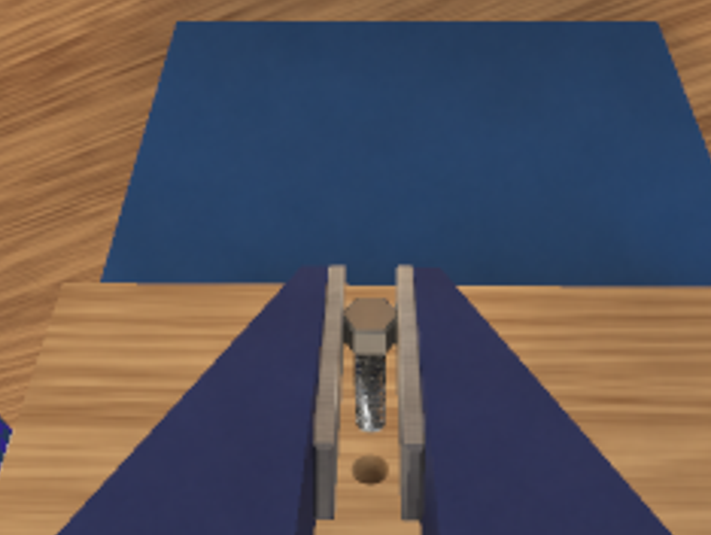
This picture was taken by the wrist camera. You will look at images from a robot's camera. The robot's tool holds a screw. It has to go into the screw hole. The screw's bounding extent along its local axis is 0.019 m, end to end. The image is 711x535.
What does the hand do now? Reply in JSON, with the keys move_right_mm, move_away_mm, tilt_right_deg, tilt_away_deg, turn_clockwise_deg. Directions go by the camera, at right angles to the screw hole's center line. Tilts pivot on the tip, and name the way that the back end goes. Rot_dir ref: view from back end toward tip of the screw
{"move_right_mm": 0.0, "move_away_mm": 0.0, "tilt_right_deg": 0, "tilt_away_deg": 0, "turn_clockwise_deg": 0}
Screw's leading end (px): (370, 422)
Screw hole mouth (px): (370, 469)
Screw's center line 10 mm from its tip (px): (370, 366)
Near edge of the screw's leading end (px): (370, 434)
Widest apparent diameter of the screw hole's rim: 38 px
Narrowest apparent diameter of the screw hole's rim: 30 px
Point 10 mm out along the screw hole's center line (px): (370, 418)
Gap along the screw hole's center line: 9 mm
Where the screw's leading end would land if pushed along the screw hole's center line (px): (370, 469)
